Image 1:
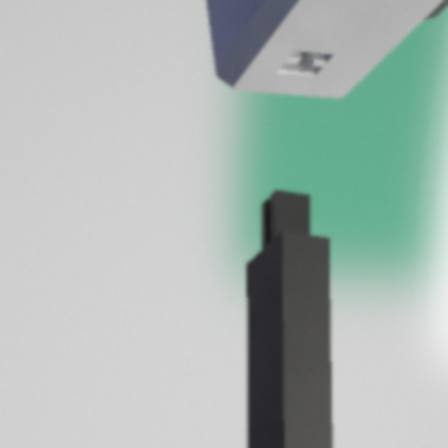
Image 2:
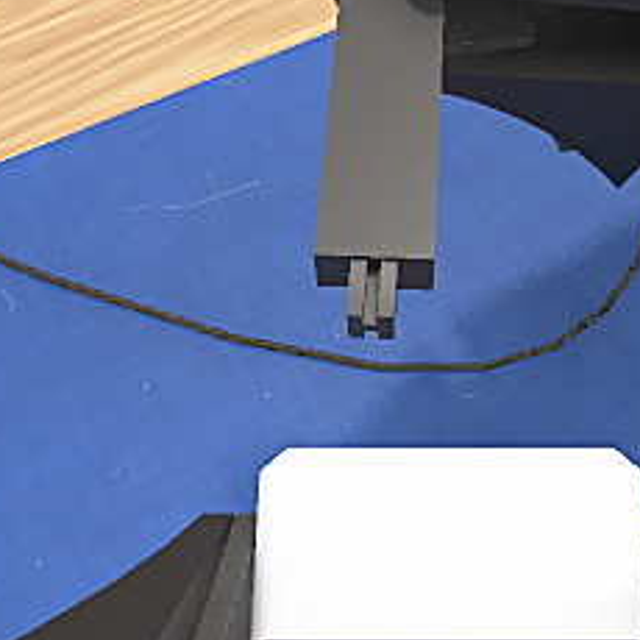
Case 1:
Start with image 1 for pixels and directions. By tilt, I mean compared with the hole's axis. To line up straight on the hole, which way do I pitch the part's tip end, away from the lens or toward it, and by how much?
Toward the lens, 5.2°
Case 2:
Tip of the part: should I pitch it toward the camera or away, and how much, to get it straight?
Toward, 5.2°
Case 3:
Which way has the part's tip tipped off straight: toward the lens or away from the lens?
Away from the lens, by 5.2°.
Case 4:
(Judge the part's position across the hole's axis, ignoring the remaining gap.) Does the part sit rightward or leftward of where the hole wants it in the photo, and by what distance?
Leftward, 4.6 mm
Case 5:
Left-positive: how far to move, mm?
-4.6 mm
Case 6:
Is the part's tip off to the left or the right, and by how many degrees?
The right, 6.6°
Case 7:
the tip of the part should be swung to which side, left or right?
left
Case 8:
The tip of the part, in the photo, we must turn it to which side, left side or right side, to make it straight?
left
